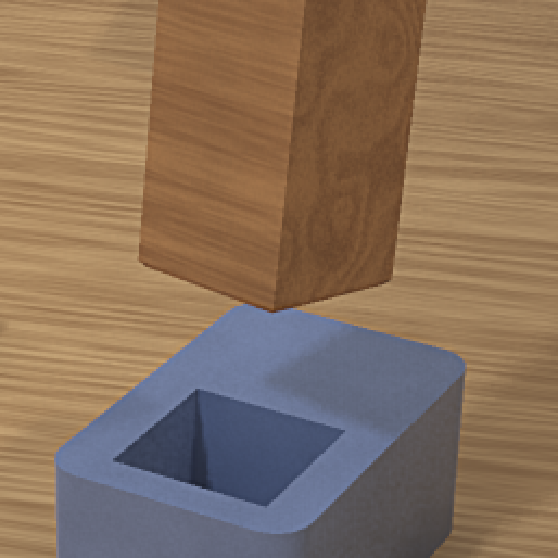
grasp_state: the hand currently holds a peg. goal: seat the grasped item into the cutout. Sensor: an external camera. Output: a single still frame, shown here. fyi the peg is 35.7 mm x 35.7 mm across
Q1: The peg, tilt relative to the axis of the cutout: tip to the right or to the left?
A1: left

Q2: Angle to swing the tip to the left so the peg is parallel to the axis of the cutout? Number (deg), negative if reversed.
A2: -4

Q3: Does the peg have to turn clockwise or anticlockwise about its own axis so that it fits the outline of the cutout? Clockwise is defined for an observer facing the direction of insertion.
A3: anticlockwise

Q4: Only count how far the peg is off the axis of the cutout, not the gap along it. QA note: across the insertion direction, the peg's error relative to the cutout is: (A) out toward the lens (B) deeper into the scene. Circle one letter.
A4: A

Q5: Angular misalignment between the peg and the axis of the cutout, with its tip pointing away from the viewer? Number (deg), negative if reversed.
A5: -9

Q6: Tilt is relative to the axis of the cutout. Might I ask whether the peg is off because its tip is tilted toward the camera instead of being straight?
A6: Yes
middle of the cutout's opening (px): (230, 445)
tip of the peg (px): (264, 275)
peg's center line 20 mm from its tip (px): (274, 177)
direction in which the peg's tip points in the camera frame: [-0.09, 0.90, 0.42]
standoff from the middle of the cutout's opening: 40.6 mm
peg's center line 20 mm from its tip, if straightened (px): (268, 182)
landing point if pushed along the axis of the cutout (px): (259, 453)
